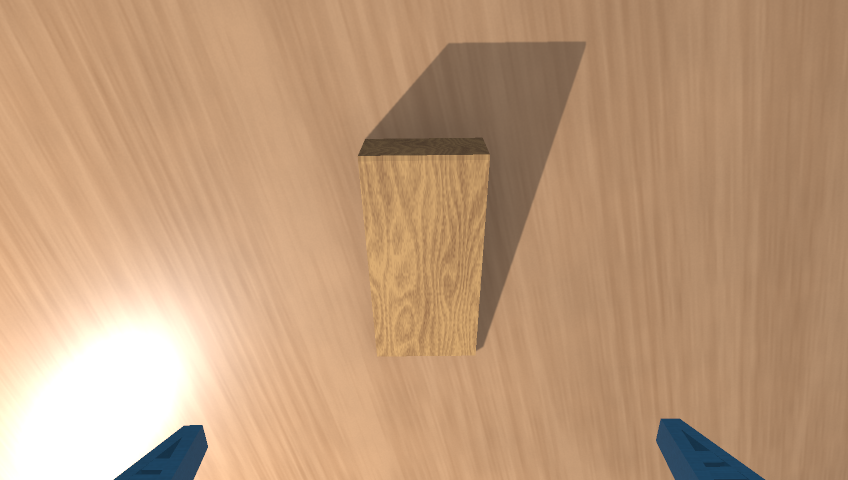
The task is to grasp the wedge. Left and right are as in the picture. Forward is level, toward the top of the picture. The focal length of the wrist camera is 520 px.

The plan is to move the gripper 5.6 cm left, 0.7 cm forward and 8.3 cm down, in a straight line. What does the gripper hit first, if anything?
Nothing

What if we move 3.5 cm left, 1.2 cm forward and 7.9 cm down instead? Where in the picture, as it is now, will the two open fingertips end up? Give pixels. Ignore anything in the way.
[185, 243] and [475, 238]

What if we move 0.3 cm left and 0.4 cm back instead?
[197, 449] and [643, 443]

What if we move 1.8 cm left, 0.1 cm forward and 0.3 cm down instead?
[133, 423] and [576, 416]

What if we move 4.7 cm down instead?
[263, 321] and [595, 316]

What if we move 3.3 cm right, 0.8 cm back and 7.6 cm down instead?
[378, 295] and [659, 290]
